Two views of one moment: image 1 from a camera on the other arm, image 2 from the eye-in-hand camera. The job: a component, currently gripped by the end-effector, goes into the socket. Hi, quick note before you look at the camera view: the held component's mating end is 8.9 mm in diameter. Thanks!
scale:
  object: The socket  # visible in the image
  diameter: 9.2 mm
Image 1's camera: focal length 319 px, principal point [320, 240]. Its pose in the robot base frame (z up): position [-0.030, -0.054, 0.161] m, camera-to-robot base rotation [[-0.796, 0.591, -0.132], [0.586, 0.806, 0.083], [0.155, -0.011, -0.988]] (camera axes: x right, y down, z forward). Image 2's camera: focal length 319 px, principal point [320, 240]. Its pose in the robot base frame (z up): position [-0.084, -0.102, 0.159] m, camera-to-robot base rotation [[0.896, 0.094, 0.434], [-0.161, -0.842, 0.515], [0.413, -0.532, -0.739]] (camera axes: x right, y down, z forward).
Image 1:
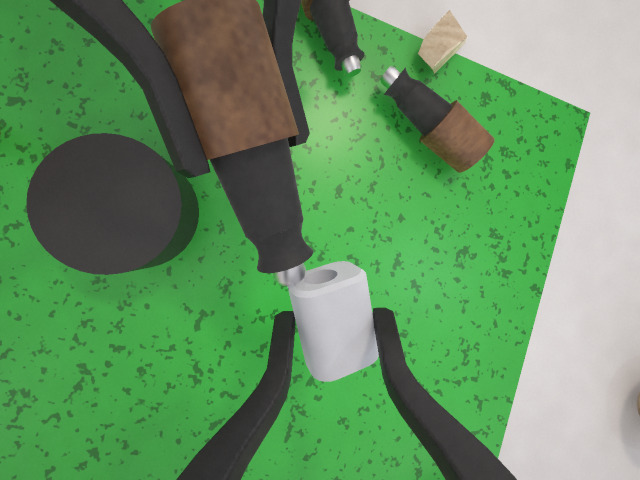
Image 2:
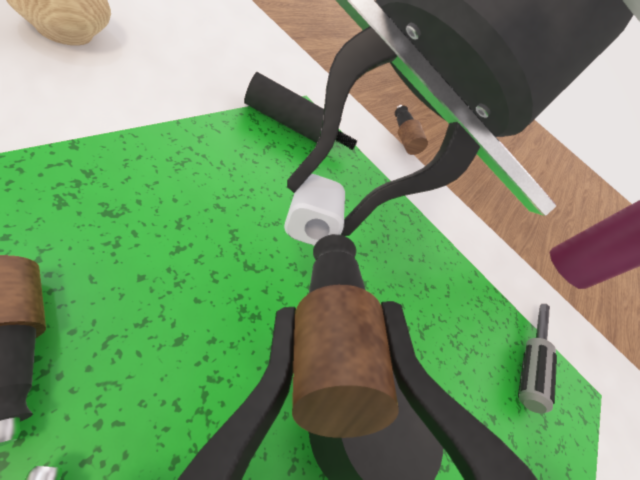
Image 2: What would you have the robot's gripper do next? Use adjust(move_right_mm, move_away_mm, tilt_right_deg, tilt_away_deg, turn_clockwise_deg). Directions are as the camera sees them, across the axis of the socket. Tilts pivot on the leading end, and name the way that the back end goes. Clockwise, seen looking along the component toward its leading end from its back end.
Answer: adjust(-6.7, -4.0, -5, 0, 0)
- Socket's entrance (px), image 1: [320, 276]
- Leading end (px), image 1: [291, 279]
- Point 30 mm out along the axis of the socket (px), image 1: [298, 164]
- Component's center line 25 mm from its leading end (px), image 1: [262, 189]
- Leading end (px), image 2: [333, 242]
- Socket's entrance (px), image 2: [317, 229]
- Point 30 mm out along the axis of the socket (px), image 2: [307, 287]
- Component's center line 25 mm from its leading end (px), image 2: [337, 290]
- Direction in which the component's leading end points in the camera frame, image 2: [0.00, -0.59, 0.81]
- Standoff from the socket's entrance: 0.9 mm
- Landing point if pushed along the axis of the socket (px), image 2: [334, 240]
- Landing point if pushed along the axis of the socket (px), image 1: [292, 281]
